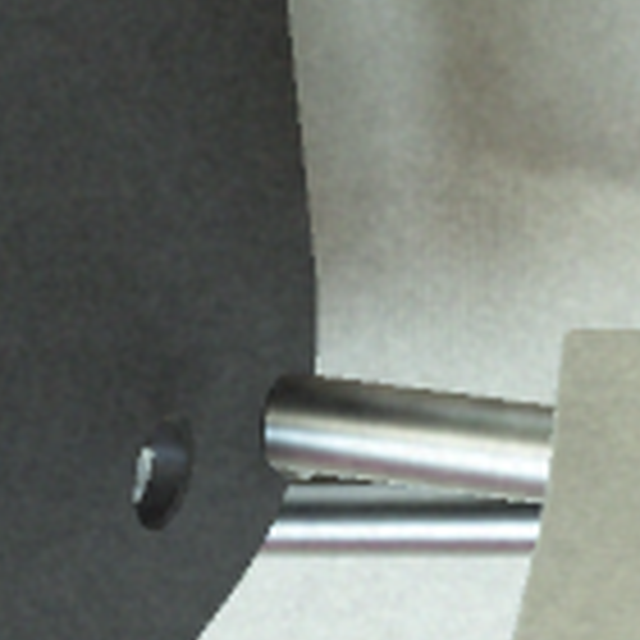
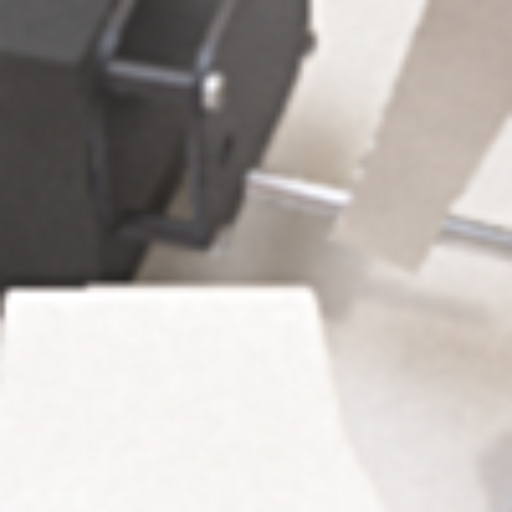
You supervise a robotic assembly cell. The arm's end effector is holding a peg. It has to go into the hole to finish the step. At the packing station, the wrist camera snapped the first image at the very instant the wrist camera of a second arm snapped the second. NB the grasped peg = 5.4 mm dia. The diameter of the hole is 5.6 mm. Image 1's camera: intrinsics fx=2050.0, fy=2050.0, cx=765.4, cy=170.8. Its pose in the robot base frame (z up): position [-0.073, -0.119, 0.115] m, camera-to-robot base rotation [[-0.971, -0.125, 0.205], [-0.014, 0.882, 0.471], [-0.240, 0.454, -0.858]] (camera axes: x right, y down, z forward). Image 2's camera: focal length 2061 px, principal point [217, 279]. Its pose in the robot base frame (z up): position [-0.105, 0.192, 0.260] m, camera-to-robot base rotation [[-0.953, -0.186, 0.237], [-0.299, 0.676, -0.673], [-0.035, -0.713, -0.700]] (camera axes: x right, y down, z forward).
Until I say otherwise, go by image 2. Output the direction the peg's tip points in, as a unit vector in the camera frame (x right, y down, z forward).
[-0.95, -0.24, 0.20]
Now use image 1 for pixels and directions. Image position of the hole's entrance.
[165, 472]
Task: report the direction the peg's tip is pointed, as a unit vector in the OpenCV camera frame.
[-0.98, -0.11, 0.14]
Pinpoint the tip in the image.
[276, 418]
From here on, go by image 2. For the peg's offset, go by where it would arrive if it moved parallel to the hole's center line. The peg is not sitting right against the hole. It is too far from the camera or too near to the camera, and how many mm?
Too far from the camera, by 4 mm.
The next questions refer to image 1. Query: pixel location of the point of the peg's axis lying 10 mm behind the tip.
[449, 441]
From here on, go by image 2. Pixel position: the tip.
[247, 182]
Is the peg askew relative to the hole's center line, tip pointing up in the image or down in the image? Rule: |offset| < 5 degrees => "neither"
neither
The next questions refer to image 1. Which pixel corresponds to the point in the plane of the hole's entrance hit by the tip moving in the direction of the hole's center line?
[219, 409]
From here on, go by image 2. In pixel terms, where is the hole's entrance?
[226, 150]
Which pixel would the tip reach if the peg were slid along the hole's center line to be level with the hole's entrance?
[228, 178]
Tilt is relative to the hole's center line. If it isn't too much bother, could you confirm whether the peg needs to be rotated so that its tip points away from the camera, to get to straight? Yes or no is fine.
Yes
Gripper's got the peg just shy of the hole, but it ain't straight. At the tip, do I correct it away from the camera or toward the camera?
Away
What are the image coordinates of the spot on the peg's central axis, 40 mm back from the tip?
[480, 238]
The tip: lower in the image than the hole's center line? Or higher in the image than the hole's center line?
lower
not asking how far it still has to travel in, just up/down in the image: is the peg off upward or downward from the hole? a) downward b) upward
a
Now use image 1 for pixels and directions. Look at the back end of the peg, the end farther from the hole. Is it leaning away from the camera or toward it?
Away
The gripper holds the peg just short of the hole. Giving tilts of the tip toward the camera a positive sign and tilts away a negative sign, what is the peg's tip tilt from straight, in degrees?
+3°
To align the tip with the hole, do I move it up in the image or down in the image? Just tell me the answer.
down
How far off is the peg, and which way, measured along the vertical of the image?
4 mm toward the top
